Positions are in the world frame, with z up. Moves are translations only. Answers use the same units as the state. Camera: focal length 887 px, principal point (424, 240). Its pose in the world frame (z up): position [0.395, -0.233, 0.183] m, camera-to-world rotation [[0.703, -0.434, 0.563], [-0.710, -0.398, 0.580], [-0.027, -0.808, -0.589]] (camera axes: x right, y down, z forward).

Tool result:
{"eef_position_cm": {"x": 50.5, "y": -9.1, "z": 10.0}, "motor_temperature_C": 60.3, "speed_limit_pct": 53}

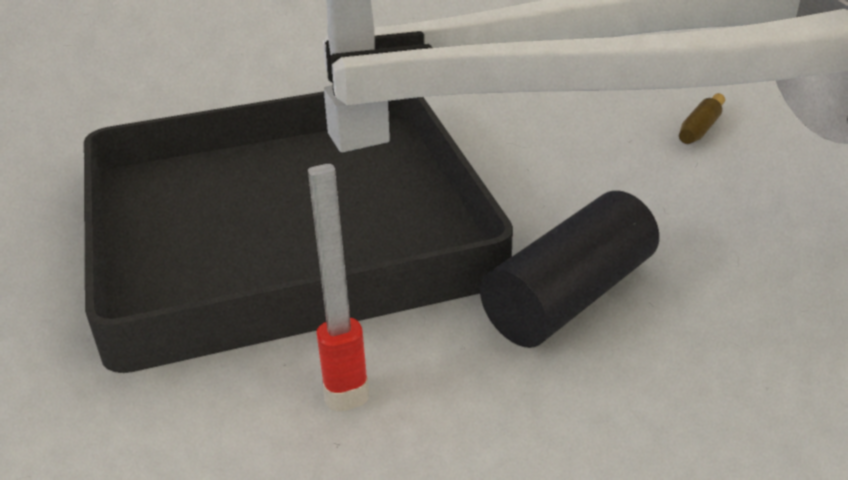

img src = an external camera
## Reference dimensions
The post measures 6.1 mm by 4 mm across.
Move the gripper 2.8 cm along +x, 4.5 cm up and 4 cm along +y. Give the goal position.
{"x": 53.3, "y": -5.1, "z": 14.5}

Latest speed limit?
53%
